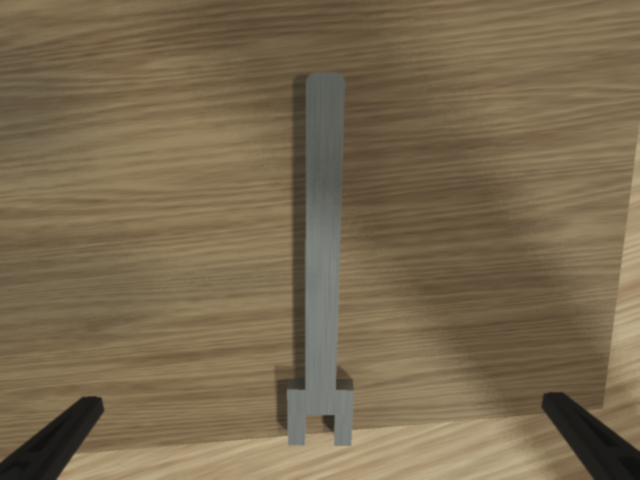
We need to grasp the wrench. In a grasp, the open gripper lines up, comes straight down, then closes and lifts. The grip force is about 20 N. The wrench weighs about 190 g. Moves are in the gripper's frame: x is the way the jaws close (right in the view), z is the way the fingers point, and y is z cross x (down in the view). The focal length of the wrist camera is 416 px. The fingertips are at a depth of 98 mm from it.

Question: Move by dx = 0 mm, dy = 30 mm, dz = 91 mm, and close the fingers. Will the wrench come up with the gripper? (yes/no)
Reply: yes
